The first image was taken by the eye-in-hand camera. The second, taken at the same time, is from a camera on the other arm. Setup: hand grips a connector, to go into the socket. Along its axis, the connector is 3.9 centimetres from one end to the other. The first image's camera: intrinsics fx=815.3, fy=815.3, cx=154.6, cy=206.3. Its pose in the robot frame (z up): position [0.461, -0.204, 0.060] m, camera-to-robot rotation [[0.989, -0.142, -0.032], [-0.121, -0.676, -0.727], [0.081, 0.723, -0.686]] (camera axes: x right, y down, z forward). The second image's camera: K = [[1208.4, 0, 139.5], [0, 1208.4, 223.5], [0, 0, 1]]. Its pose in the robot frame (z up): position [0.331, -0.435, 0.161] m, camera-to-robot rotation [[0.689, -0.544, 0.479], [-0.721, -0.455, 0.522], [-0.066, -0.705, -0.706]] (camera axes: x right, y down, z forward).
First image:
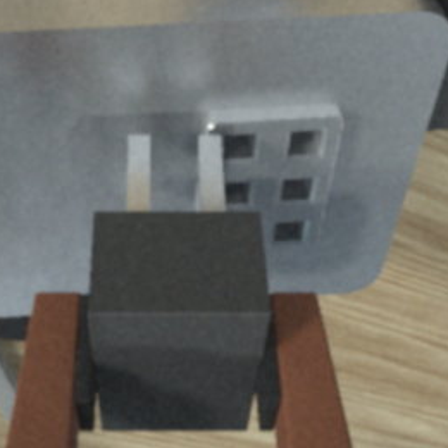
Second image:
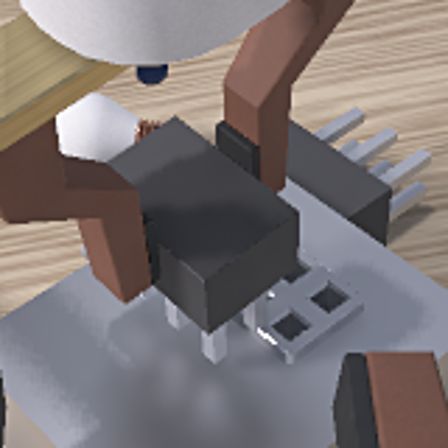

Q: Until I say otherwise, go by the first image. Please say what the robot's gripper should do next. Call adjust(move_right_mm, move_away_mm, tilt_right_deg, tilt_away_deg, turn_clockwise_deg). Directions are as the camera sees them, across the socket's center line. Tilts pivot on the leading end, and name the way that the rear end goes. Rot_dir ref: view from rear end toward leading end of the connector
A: adjust(16.9, 8.0, 5, -3, 0)
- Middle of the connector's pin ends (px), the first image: [173, 188]
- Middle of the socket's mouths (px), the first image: [266, 194]
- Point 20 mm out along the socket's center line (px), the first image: [286, 276]
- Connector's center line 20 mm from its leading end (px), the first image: [174, 277]
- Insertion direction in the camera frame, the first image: [-0.08, -0.72, 0.69]
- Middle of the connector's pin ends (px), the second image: [199, 306]
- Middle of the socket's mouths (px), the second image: [272, 281]
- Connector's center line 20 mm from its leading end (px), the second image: [194, 251]
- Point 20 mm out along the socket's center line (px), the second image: [273, 219]
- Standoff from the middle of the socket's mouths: 1.6 mm
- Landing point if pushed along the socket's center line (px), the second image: [199, 310]
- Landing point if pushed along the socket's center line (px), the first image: [172, 182]

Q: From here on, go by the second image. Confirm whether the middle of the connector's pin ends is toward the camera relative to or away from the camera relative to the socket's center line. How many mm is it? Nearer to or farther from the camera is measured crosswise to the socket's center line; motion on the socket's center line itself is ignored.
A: 8.6 mm toward
